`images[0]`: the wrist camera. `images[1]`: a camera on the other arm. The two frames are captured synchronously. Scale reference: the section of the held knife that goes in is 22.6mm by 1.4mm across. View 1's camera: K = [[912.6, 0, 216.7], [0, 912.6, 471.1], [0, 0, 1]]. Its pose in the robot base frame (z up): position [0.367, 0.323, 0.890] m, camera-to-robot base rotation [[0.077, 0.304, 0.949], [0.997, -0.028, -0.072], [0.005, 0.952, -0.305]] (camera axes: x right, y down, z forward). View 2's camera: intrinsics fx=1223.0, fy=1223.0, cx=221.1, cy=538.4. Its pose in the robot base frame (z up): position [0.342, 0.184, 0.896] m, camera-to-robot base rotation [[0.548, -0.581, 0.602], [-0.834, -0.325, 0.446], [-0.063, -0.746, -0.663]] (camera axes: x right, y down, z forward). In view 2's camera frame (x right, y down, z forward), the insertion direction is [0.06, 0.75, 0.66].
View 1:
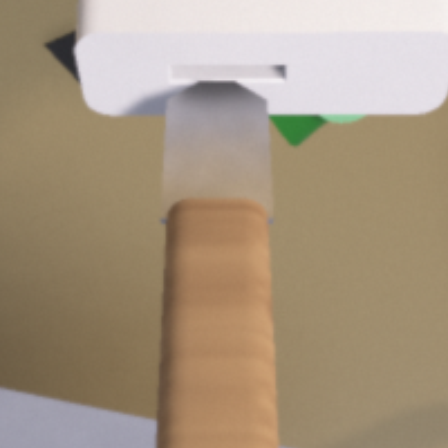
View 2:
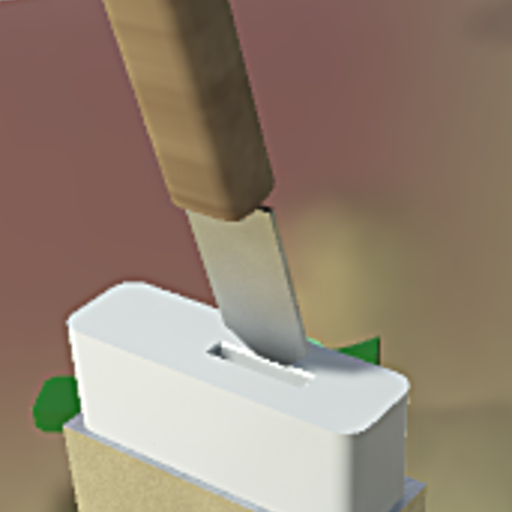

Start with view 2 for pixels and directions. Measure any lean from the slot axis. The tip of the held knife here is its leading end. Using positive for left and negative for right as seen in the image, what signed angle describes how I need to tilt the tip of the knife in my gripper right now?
10°
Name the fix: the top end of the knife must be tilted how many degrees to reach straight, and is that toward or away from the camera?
14 degrees away from the camera
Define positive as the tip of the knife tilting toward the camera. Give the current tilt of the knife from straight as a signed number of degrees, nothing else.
-14
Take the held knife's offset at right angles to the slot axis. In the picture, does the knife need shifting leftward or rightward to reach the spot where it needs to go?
It needs shifting leftward.
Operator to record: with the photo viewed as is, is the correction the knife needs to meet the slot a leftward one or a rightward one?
Leftward
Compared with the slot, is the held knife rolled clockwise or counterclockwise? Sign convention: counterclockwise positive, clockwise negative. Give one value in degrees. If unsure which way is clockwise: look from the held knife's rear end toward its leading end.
0
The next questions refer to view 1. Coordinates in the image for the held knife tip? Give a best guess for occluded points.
(217, 82)
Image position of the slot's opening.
(227, 74)
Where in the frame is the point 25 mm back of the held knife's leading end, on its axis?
(217, 149)
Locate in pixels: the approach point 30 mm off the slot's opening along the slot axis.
(228, 187)
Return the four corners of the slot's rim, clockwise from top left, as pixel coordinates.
(170, 67), (284, 66), (282, 81), (171, 81)
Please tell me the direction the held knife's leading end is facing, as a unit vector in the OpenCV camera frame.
[0.00, -0.82, 0.57]
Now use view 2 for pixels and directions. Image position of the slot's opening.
(259, 363)
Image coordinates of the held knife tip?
(273, 361)
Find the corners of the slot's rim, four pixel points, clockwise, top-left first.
(209, 351), (221, 342), (311, 376), (300, 385)
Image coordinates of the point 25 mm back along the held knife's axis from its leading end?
(249, 281)
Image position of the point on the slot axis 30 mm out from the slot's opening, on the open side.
(253, 243)
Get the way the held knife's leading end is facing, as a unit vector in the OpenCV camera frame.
[0.23, 0.55, 0.80]
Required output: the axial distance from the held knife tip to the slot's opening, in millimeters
0.2 mm
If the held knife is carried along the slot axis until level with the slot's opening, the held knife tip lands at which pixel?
(273, 362)
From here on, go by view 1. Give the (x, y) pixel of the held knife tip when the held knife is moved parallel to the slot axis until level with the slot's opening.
(217, 81)
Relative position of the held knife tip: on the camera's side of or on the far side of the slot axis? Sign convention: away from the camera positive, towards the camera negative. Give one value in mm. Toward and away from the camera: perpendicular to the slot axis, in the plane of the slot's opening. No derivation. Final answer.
2.2
